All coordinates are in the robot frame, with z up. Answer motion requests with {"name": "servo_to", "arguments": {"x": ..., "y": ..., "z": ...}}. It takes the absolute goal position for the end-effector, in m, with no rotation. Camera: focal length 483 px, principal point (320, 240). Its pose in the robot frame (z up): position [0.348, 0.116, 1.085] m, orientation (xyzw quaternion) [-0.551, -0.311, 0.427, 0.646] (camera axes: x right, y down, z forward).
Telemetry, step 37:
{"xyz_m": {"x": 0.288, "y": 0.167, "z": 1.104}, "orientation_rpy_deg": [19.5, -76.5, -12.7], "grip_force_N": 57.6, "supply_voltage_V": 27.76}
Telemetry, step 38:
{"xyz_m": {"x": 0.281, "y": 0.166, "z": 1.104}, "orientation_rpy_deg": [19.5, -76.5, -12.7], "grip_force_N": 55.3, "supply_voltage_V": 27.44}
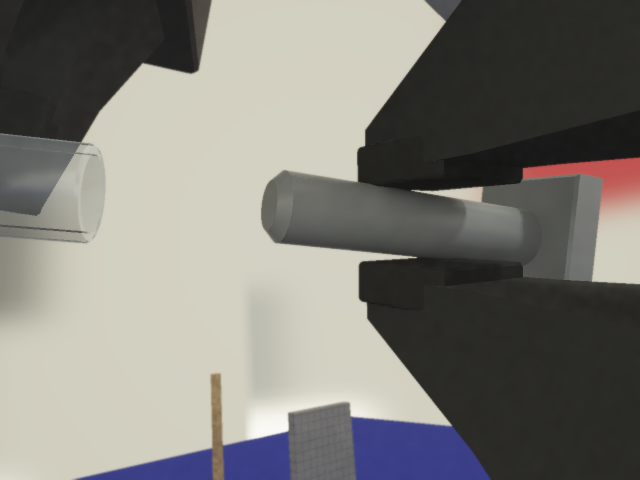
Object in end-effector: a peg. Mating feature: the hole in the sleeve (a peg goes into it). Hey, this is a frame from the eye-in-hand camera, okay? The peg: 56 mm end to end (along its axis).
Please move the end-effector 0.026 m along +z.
{"name": "servo_to", "arguments": {"x": 0.281, "y": 0.166, "z": 1.130}}
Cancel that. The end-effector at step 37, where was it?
{"x": 0.288, "y": 0.167, "z": 1.104}
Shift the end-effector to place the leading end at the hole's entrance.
{"name": "servo_to", "arguments": {"x": 0.273, "y": 0.143, "z": 1.107}}
